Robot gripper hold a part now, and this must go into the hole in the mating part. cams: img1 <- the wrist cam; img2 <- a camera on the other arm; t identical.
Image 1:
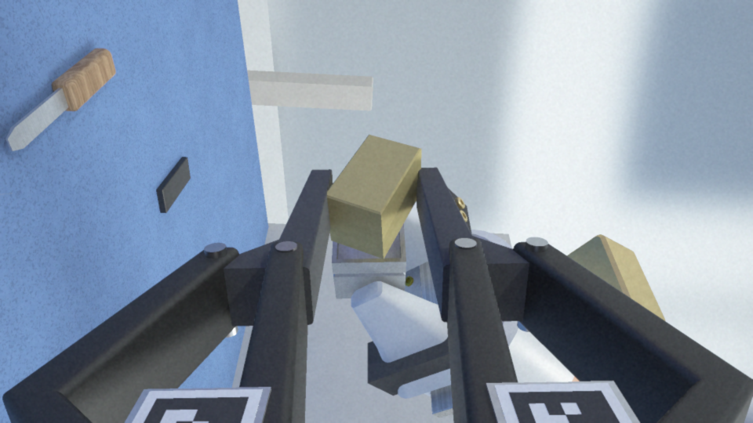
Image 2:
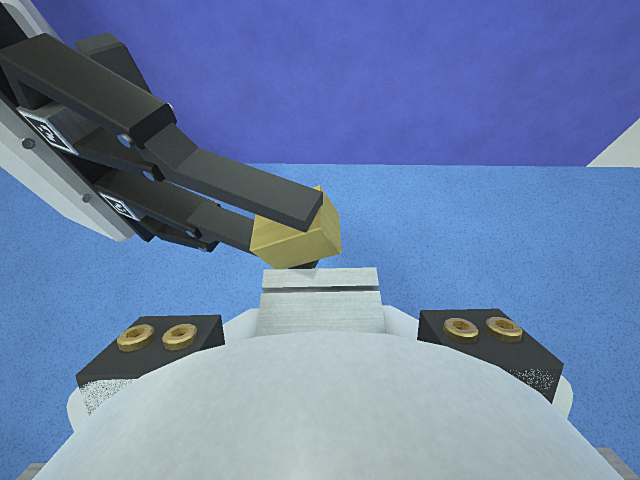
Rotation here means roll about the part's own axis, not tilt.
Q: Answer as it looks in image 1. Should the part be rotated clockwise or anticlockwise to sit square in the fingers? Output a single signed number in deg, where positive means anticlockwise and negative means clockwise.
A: 26
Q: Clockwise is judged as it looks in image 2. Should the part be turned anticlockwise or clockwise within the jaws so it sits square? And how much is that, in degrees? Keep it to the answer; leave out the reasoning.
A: 26 deg clockwise
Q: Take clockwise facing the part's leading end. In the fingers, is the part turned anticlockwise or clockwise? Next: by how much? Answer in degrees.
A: 26 deg anticlockwise
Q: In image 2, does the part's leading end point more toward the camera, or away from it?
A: toward
